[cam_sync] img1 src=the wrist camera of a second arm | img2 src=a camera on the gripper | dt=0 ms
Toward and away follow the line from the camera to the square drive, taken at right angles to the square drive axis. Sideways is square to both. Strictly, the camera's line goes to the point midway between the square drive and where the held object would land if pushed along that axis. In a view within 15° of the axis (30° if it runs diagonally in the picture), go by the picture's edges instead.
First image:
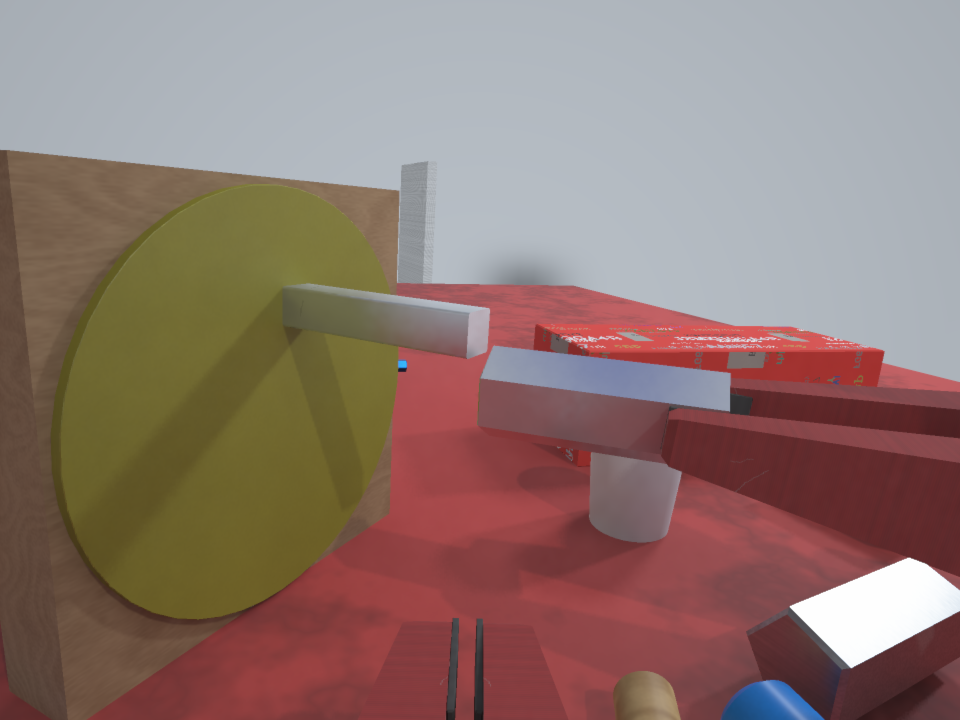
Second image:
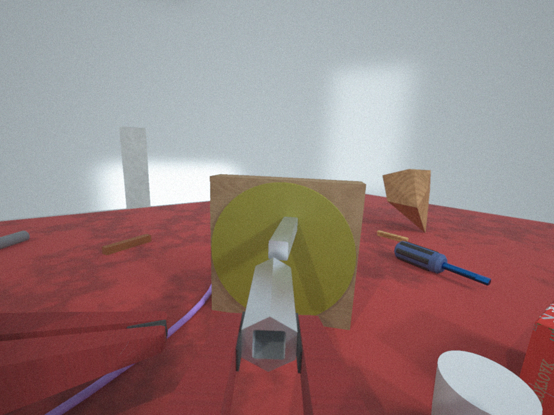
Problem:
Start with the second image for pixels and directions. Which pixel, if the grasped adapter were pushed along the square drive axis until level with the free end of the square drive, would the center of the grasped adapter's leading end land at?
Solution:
(274, 272)

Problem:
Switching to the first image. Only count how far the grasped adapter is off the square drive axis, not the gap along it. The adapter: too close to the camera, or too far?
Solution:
Too far

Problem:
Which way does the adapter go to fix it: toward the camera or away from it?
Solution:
Toward the camera, 2 mm.

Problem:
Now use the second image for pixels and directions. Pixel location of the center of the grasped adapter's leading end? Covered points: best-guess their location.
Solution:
(272, 275)

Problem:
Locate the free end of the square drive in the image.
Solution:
(278, 250)

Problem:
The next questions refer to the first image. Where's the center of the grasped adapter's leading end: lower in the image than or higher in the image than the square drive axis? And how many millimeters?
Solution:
11 mm lower

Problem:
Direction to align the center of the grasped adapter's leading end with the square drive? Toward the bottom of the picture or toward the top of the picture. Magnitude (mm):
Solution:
11 mm up

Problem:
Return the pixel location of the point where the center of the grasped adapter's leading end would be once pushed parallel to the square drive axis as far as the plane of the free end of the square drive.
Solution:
(472, 387)

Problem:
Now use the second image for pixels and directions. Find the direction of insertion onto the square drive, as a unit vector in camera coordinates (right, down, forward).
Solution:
[0.18, -0.20, 0.96]

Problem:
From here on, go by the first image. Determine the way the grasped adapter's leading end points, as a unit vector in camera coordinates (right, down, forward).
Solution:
[-0.95, -0.12, 0.29]

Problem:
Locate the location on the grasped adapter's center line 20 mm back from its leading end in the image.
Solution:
(587, 404)

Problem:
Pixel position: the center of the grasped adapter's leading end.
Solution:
(490, 391)

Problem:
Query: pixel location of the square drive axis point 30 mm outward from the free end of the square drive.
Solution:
(622, 355)

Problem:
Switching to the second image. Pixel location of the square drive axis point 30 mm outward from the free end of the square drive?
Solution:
(264, 280)

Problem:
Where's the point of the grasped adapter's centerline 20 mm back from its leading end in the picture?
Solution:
(271, 299)

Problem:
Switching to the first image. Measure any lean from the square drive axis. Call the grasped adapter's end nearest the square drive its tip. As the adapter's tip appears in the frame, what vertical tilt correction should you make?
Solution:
Tip tilted up

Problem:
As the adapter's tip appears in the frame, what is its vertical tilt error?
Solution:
Tip tilted down

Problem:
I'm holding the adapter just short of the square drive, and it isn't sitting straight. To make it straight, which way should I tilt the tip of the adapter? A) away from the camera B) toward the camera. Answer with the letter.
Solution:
A

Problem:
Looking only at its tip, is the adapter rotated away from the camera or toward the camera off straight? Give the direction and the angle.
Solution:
Toward the camera, 9°

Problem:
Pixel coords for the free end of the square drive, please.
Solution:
(478, 333)

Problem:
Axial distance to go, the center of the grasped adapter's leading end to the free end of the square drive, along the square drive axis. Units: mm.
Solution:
4 mm
